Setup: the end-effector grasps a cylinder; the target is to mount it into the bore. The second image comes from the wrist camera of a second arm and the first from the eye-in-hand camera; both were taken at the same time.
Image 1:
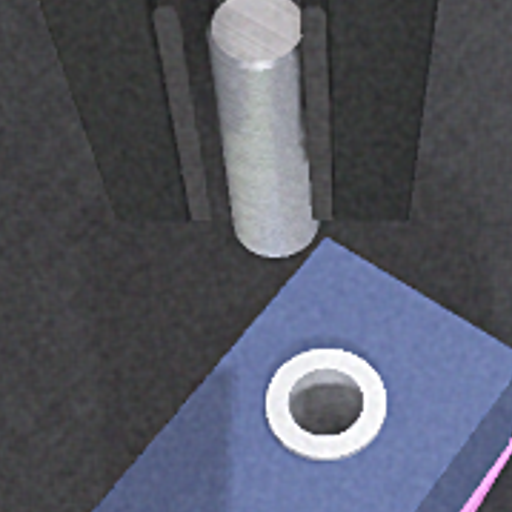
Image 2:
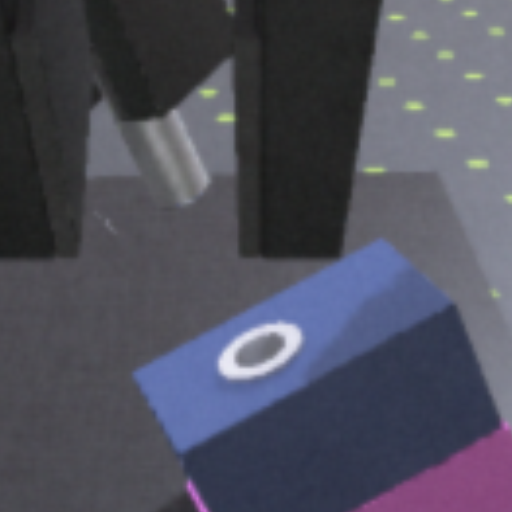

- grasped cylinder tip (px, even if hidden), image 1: [276, 222]
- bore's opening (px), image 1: [325, 402]
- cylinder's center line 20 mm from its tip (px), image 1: [266, 122]
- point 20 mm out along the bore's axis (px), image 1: [322, 334]
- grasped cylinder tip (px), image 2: [183, 193]
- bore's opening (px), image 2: [259, 350]
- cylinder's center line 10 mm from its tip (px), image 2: [159, 145]
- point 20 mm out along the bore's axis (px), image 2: [218, 264]
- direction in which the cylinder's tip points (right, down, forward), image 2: [0.37, 0.79, 0.49]
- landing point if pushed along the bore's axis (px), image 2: [266, 367]
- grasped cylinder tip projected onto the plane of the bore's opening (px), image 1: [290, 371]
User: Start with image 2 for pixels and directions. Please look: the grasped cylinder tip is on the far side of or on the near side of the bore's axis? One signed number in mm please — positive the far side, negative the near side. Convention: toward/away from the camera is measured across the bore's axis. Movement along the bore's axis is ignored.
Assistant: -7.0
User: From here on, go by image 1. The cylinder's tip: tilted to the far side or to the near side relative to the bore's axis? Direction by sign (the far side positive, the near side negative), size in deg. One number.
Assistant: 0
